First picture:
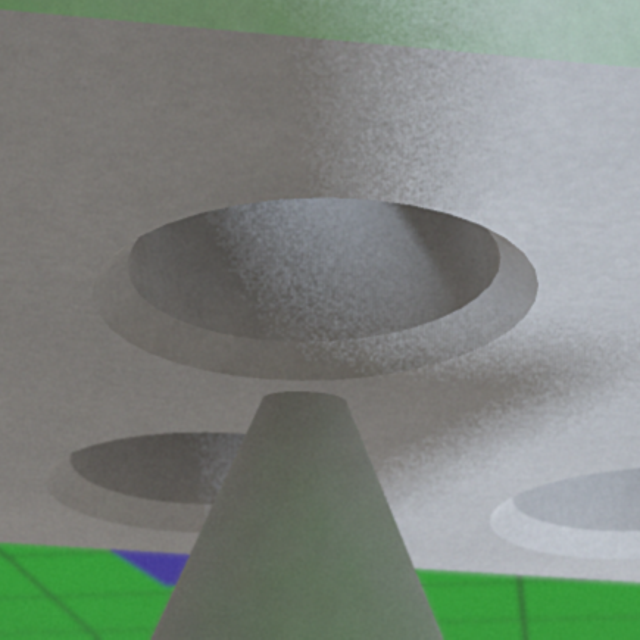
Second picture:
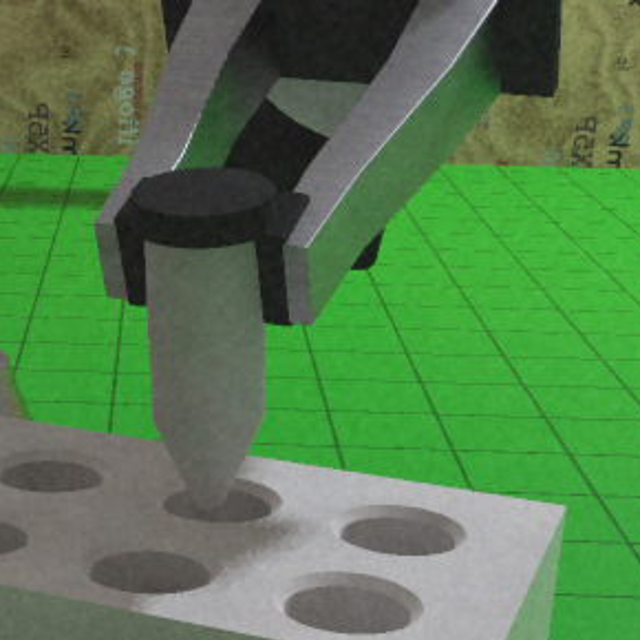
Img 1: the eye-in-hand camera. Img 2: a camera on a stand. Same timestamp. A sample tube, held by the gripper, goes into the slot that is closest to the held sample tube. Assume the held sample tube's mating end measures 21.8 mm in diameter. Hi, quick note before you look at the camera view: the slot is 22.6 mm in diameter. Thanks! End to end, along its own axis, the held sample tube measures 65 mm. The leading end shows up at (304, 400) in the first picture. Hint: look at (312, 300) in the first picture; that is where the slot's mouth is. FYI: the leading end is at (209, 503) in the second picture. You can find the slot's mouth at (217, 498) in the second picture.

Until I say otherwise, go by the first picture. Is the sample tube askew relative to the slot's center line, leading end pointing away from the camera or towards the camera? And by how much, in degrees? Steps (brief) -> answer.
Leading end at (304, 400)
10 mm back along its center line: (300, 556)
If it were straight, that would be at (308, 551)
The difference has a component of 6.5 px away from the camera
At about 4.31 px/mm, that's 6.5 / 4.31 = 1.5 mm
Its tail end leans asin(1.5 / 10) = 9° that way, so its leading end points towards the camera
Final answer: towards, 9°
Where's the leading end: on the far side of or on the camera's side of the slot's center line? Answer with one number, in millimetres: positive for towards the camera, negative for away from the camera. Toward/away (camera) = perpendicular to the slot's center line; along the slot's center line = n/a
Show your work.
The first picture: leading end at (304, 400), slot at (312, 300)
The second picture: leading end at (209, 503), slot at (217, 498)
Let g be the gap along the axis, d the offset away from the first picture's camera, and s the offset to the right in the first picture
s ≈ -0.7 mm
In the first picture it looks 6.5 mm out along the axis: 0.91 g + 0.41 d = 6.5
In the second picture it looks -1.0 mm out along the axis: 0.93 g - 0.36 d - 0.03 s = -1.0
Solving: g = 2.7 mm, d = 9.8 mm
Final answer: -9.8
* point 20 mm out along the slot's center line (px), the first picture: (322, 634)
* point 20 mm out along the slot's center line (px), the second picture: (222, 405)
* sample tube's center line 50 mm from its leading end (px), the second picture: (204, 266)
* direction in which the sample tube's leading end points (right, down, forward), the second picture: [0.06, 0.86, 0.50]
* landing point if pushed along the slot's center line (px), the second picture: (209, 515)
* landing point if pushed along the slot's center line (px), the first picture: (303, 361)
